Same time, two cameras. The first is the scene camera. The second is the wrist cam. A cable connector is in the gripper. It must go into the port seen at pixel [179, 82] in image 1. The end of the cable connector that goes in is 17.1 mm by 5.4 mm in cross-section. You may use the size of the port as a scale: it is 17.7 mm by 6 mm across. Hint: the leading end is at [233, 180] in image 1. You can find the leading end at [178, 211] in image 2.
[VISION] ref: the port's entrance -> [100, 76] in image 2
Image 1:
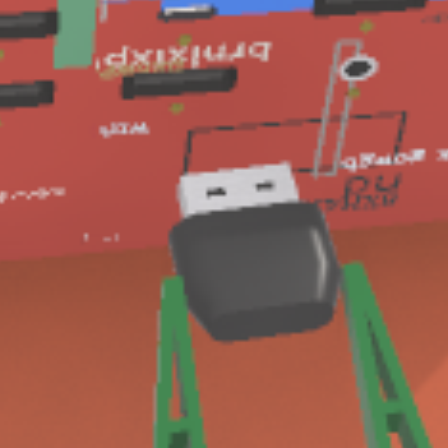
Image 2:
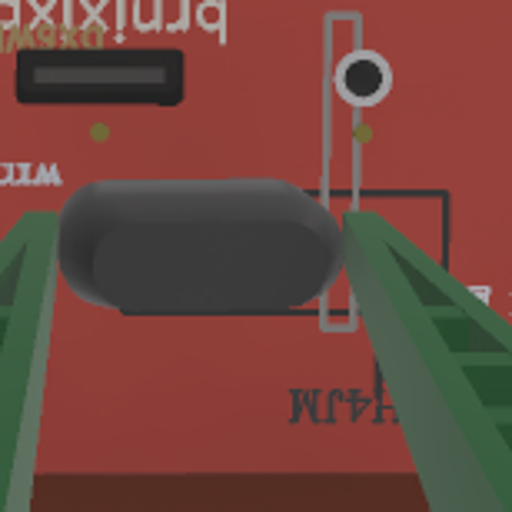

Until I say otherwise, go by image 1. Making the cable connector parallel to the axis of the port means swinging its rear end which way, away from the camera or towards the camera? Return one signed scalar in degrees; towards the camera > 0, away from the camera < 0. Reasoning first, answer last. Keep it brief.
If it were straight, the cable connector would be seen about 55° from end-on
It's seen about 50° from end-on
Its rear end leans 55 - 50 = 5° towards the camera, so its leading end points away from the camera
=> -5

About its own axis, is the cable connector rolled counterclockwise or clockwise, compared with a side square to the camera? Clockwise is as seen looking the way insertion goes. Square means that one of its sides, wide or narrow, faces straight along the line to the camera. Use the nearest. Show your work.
Across its leading end, its midline runs from [178, 186] to [288, 173]
Square to the camera, that would run from [179, 195] to [287, 164]
So it's rolled about 13° clockwise
=> Clockwise

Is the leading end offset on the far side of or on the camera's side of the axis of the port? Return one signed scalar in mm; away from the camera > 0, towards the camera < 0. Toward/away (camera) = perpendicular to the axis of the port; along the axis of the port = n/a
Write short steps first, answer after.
Leading end at [233, 180], port at [179, 82]
Gap along the axis ≈ 10.3 mm
Pushed straight in, it lands at [222, 126]
Its miss has a component of 51.7 px away from the camera
Scale that way ≈ 3.97 px/mm
Offset = 51.7 / 3.97 = 13.0 mm
=> 13.0

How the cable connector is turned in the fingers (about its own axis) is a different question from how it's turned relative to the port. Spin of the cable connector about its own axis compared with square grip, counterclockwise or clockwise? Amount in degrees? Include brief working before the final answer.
Across its leading end, its midline runs from [178, 186] to [288, 173]
Square in the fingers, that would run from [178, 186] to [288, 173]
So it's rolled about 0°
=> 0°

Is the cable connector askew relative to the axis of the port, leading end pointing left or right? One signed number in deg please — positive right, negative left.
-3

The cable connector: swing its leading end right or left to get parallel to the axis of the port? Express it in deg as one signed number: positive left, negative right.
-3

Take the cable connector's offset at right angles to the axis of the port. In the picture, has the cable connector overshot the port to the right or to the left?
It has overshot to the right.

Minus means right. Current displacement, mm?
-5.1 mm
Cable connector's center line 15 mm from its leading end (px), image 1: [253, 255]
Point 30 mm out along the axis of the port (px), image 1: [210, 245]
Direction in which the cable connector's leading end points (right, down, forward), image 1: [-0.23, -0.65, 0.73]
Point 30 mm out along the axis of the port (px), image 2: [103, 129]
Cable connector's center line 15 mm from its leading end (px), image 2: [194, 238]
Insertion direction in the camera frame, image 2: [-0.03, -0.04, 1.00]
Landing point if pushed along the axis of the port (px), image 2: [171, 188]
